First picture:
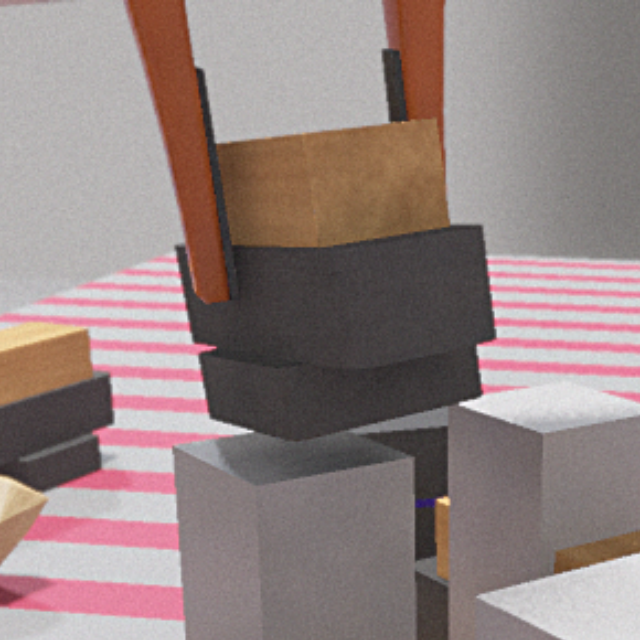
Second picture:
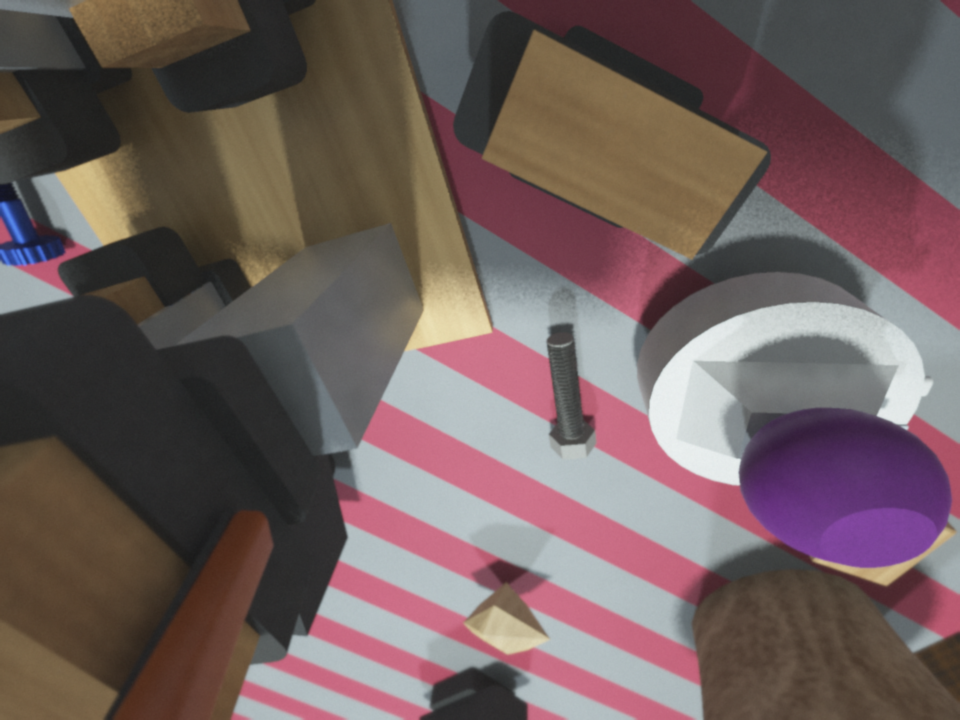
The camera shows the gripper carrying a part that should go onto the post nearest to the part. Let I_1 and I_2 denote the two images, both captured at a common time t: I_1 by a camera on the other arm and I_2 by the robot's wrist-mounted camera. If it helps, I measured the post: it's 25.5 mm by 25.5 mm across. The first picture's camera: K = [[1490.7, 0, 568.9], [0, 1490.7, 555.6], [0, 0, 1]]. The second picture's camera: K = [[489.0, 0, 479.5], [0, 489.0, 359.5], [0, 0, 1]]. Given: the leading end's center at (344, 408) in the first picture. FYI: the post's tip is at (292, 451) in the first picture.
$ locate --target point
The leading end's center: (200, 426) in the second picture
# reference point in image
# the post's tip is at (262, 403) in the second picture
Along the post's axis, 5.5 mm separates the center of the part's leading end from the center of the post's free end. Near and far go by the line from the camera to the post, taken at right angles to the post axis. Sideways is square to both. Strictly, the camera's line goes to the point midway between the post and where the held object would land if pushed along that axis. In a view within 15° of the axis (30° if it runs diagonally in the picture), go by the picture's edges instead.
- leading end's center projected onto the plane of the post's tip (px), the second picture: (218, 407)
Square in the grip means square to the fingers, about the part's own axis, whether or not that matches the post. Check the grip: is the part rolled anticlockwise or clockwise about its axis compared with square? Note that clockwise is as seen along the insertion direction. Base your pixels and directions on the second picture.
anticlockwise
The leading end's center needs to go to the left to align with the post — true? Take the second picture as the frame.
no
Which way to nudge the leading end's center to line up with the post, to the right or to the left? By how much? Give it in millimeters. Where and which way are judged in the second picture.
5.0 mm right
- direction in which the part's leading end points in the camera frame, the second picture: [0.00, -0.58, 0.81]
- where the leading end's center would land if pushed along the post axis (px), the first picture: (345, 444)
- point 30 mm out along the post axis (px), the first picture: (283, 243)
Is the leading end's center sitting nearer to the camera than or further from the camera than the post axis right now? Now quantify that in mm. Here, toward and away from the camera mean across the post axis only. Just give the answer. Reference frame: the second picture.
6.8 mm further
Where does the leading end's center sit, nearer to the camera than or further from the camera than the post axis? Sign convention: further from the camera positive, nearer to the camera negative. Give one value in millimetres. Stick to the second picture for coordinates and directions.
6.8
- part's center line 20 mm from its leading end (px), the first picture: (322, 271)
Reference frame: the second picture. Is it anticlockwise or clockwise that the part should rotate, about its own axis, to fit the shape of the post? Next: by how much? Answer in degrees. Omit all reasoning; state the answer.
4° anticlockwise
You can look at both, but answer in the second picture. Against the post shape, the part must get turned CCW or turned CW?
CCW
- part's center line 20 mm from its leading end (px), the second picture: (131, 531)
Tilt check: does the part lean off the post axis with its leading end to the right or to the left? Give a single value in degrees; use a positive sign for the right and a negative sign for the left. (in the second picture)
-8
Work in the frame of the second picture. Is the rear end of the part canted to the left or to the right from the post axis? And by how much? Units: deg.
8° right
